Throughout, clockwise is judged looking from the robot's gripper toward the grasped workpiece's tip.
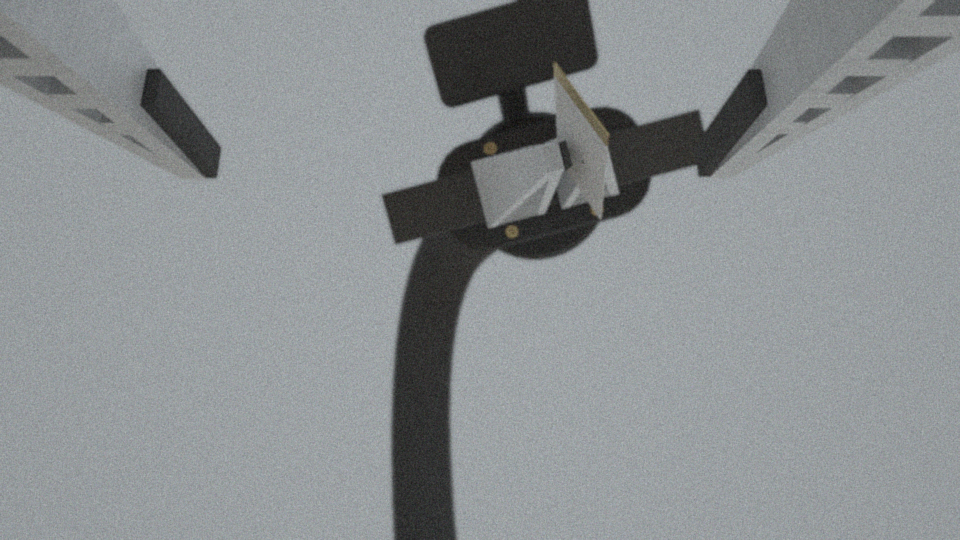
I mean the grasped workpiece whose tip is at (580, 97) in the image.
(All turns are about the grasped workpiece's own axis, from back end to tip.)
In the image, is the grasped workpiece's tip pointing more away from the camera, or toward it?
Toward
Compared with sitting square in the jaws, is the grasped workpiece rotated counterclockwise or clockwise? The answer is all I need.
Clockwise
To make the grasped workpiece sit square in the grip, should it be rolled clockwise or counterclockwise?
Counterclockwise
